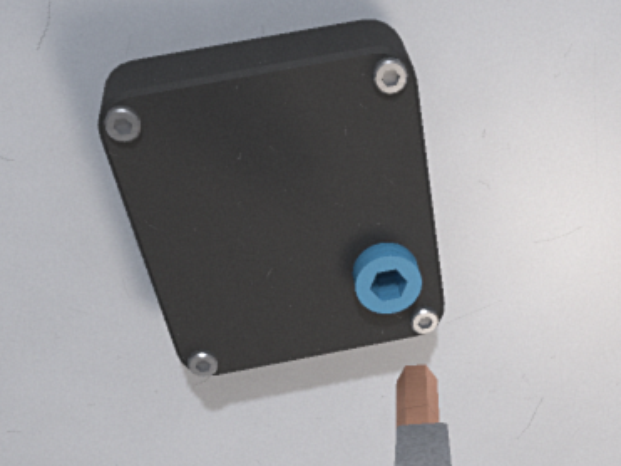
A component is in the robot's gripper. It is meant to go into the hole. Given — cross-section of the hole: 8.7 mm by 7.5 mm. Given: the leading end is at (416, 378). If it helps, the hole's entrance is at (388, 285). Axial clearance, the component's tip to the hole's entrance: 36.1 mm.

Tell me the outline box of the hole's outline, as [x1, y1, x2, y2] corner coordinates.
[370, 269, 407, 300]

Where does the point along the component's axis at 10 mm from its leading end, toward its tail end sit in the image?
(417, 408)

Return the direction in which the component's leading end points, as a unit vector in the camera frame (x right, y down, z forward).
[-0.03, -0.60, 0.80]

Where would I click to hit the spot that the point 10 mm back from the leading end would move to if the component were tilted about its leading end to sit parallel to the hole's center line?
(425, 410)

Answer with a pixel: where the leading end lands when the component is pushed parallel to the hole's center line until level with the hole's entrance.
(390, 281)

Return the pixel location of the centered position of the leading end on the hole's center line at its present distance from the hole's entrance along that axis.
(414, 383)

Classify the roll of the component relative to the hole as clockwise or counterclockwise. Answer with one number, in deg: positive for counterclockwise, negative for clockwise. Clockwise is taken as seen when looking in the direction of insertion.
-3.5

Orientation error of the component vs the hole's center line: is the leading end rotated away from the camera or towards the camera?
away

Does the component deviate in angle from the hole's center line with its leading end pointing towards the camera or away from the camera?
away

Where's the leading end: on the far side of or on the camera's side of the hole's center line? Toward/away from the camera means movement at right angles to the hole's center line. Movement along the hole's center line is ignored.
camera's side

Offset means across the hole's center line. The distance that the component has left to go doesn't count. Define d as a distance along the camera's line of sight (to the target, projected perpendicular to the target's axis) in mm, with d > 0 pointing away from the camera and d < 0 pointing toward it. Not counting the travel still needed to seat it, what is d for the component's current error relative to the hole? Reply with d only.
-1

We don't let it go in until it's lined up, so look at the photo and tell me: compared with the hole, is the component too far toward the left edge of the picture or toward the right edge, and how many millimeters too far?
Toward the right edge, 1 mm

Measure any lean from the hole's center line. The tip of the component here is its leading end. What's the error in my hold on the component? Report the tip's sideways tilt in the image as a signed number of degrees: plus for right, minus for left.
7.4°
